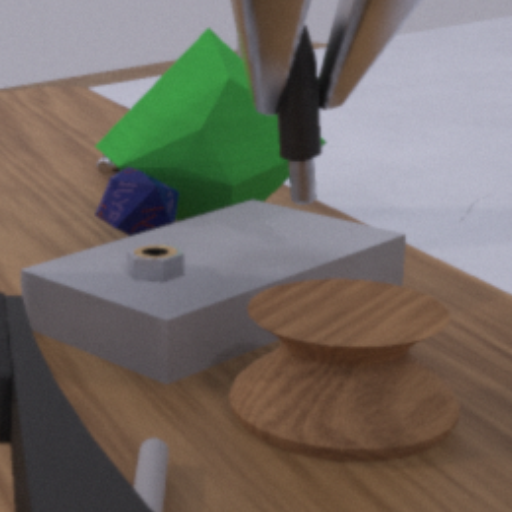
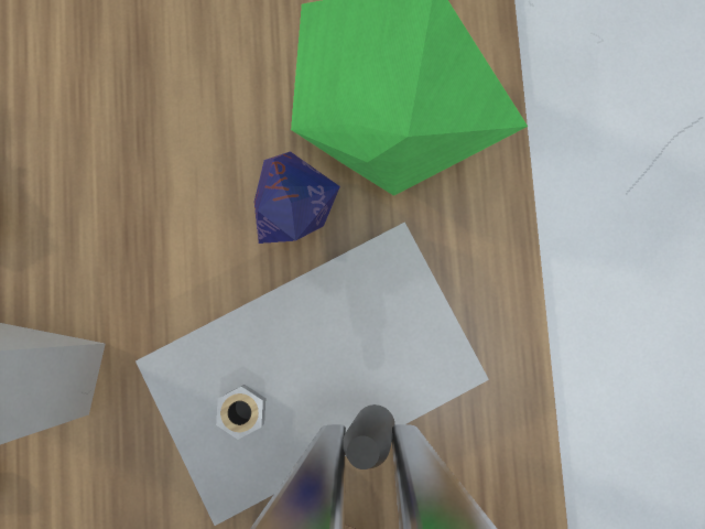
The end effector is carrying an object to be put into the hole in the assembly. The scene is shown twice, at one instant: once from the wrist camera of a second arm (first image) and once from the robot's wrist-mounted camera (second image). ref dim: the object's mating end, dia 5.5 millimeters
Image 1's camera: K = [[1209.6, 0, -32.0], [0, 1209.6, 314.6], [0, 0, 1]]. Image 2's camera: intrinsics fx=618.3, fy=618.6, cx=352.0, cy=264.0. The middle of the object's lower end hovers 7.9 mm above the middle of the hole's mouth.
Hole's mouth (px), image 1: (155, 251)
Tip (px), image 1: (304, 201)
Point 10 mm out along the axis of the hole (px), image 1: (155, 208)
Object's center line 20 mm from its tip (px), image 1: (298, 114)
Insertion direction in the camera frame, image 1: [0.06, 0.94, 0.35]
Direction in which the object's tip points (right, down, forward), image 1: [0.17, 0.91, 0.37]
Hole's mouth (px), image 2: (239, 412)
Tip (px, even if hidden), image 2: (378, 417)
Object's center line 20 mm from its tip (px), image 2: (371, 432)
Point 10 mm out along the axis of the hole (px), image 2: (231, 418)
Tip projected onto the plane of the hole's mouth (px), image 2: (377, 412)
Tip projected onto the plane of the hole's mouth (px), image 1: (302, 235)
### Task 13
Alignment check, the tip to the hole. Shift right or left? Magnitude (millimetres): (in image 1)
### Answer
32 mm left
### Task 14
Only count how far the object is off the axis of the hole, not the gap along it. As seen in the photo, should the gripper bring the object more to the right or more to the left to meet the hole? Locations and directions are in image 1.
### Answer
It should bring it more to the left.
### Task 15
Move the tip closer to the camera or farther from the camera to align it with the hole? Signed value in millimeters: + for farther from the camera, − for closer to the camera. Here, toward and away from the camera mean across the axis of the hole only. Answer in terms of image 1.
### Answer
-12
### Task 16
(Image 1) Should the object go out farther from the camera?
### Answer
No
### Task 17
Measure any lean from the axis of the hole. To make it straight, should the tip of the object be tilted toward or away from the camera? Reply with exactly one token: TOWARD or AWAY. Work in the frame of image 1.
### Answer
TOWARD
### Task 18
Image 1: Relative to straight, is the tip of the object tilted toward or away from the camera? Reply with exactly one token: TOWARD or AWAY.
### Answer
AWAY
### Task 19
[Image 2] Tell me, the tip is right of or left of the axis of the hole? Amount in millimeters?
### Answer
34 mm right
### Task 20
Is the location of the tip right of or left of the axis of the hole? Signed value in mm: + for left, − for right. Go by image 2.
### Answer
-34
